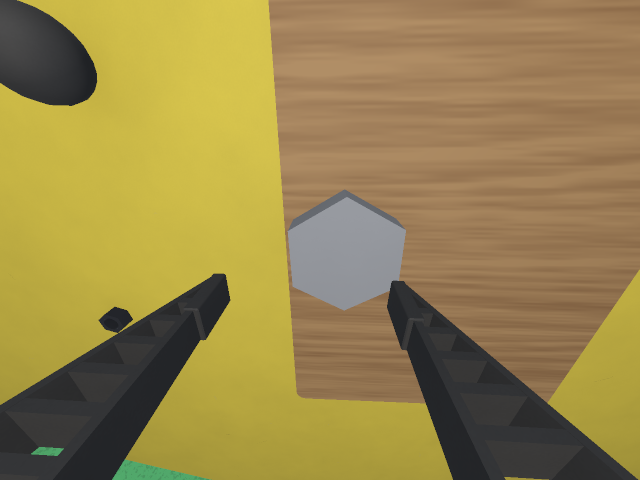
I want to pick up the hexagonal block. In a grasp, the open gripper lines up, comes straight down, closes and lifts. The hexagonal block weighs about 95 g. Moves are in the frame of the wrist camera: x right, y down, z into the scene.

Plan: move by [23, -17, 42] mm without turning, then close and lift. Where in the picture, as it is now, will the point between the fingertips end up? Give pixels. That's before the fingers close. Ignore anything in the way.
[343, 253]

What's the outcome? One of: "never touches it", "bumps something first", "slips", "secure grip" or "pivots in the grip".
secure grip

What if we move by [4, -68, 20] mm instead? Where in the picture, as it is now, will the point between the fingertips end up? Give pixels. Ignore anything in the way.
[315, 170]

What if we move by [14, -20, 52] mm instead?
[330, 248]

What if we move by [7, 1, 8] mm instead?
[320, 288]

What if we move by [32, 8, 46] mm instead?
[355, 286]

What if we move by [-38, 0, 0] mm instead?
[233, 290]

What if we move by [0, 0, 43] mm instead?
[311, 276]

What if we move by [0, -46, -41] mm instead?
[300, 177]
